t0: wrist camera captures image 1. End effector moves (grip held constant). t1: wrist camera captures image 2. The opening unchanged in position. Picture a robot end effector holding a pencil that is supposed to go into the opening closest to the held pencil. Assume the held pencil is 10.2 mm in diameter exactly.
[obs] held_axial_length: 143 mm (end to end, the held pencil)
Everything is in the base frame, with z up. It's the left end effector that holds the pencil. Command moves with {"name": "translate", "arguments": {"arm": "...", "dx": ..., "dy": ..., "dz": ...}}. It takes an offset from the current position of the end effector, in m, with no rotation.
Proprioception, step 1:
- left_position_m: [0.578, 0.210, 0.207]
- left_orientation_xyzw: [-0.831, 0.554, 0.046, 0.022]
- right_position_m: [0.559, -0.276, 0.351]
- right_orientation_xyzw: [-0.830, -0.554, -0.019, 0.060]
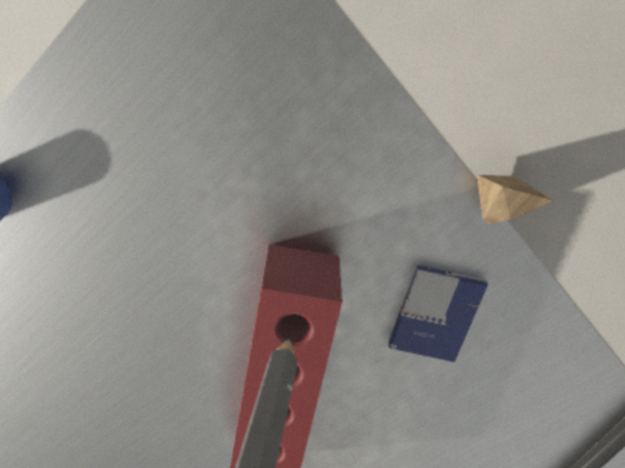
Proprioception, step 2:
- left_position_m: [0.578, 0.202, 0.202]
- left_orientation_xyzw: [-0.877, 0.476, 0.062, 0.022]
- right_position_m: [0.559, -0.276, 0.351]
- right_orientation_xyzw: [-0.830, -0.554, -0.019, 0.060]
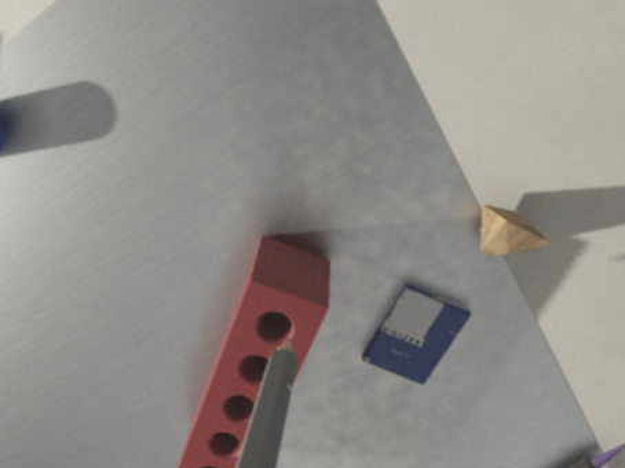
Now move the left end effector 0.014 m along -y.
{"name": "translate", "arguments": {"arm": "left", "dx": 0.000, "dy": -0.014, "dz": 0.000}}
